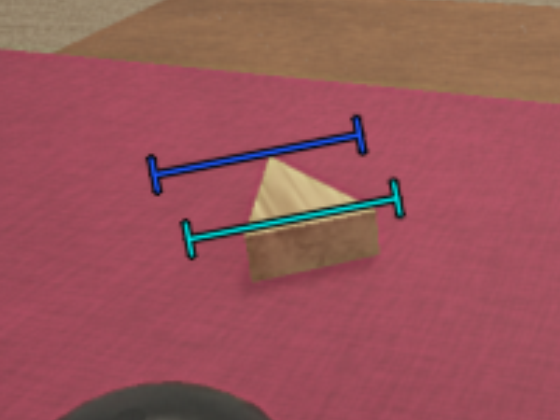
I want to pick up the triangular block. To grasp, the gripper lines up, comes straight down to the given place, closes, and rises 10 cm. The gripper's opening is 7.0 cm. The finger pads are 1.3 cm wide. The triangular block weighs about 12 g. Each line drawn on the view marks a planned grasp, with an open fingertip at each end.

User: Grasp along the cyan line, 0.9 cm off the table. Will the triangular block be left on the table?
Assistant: No
